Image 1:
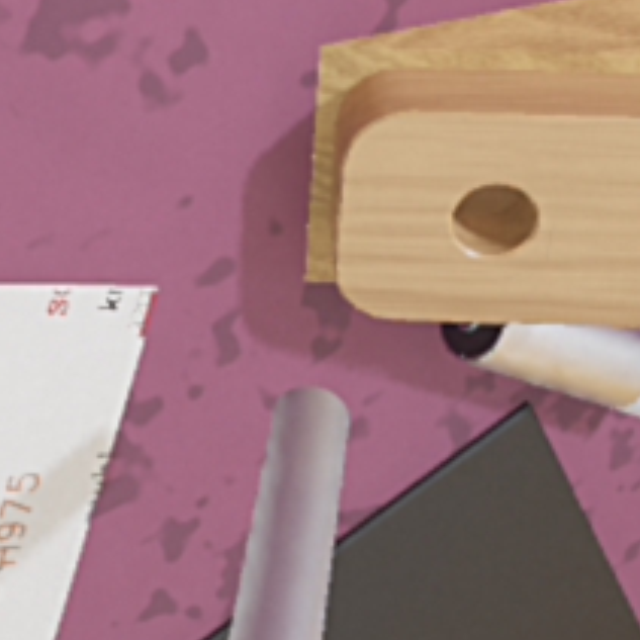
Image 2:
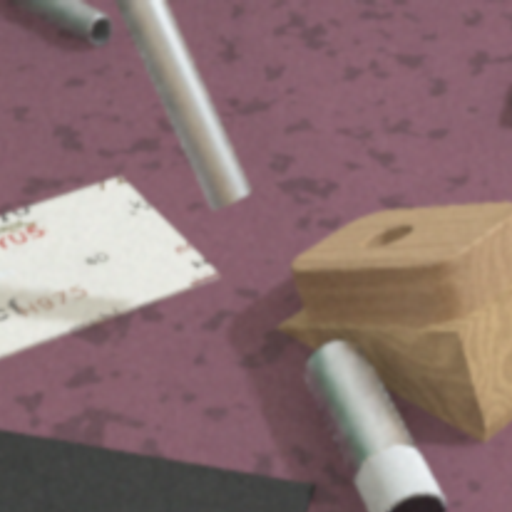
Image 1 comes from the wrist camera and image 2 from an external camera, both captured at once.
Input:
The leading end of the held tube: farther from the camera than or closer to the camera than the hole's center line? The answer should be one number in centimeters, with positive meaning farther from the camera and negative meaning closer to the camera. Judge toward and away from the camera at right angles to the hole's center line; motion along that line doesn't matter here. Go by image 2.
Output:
0.59
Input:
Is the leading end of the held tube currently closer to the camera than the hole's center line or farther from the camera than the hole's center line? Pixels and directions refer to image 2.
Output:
farther
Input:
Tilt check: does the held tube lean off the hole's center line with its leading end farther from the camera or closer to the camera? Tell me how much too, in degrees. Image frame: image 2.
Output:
6 degrees closer
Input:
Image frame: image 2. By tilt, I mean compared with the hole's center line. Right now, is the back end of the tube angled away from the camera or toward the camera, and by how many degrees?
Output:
Away from the camera, 6 degrees
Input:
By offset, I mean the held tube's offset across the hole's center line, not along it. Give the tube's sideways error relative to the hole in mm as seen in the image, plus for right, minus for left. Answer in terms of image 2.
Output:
-30.5 mm
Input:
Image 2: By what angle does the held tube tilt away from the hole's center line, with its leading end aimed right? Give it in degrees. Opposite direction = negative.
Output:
5
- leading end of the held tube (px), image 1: (310, 416)
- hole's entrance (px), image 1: (494, 221)
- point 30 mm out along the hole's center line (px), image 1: (530, 359)
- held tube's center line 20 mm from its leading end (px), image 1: (293, 522)
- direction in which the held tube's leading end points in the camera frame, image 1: [0.19, -0.47, 0.86]
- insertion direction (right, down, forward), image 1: [0.05, -0.47, 0.88]
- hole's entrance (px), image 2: (387, 236)
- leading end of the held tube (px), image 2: (231, 200)
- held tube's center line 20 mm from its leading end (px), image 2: (193, 116)
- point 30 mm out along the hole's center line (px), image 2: (347, 105)
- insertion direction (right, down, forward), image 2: [0.34, 0.82, 0.46]
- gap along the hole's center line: 1.84 cm
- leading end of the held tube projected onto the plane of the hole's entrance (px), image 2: (258, 275)
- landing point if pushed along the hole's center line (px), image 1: (305, 331)
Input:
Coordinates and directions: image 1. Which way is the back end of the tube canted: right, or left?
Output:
It's canted left.
